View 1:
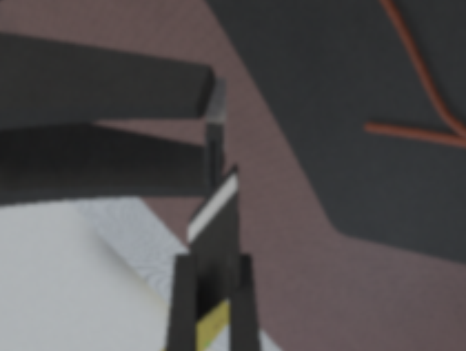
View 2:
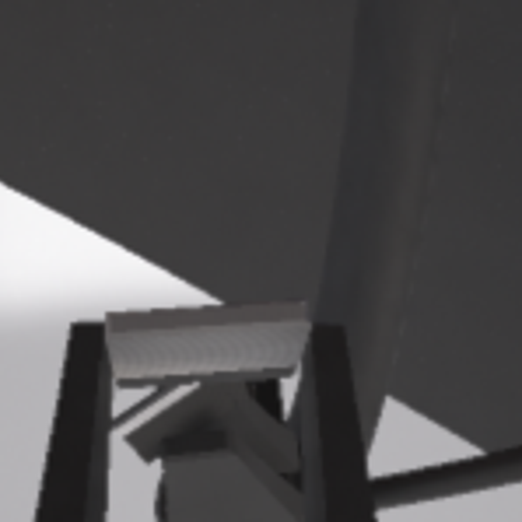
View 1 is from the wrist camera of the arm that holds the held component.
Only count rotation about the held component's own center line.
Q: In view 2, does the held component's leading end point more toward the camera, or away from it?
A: toward
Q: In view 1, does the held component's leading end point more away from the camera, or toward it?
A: away
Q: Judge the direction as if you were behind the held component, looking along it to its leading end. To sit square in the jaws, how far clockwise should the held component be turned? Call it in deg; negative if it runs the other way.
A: -29
